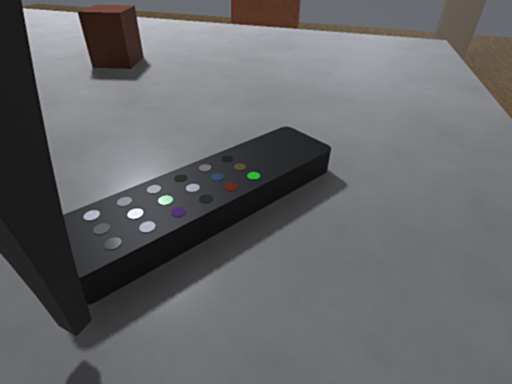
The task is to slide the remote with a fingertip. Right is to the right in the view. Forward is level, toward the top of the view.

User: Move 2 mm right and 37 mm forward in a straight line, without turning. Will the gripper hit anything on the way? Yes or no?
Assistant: Yes
